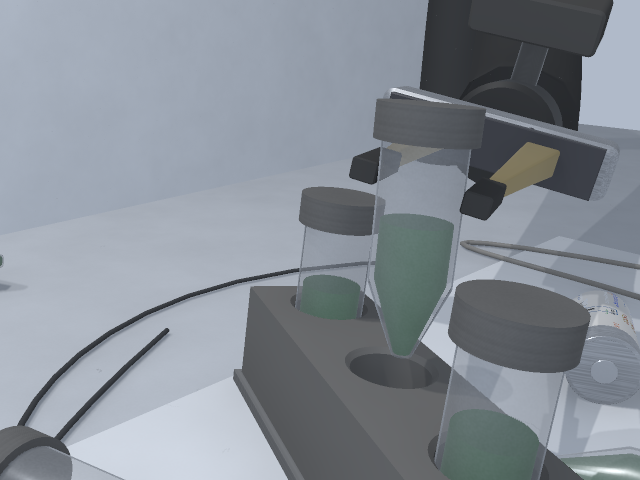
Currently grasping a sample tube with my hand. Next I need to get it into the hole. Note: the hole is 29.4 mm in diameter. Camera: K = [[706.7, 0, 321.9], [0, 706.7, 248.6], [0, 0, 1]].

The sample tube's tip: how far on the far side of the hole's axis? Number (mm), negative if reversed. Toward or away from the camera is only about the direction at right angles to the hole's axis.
-2.4

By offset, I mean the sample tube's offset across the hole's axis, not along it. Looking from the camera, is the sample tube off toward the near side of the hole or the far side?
Near side

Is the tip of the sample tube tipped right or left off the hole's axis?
Right

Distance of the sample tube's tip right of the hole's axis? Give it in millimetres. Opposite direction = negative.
2.5

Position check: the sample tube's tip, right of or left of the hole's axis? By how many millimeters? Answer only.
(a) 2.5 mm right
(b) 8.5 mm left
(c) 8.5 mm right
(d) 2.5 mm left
a
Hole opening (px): (391, 366)
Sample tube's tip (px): (401, 354)
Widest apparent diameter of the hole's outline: 84 px
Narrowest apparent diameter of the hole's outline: 34 px
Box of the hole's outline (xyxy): [350, 348, 432, 386]
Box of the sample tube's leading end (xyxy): [390, 350, 411, 358]
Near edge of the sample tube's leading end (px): (400, 358)
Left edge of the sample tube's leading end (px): (390, 352)
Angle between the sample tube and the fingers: 88°
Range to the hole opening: 25.3 cm
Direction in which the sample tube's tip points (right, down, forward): [-0.08, 0.96, 0.26]
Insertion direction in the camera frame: [-0.12, 0.95, 0.27]
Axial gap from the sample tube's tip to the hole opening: 6.2 mm
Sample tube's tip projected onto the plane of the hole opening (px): (398, 370)
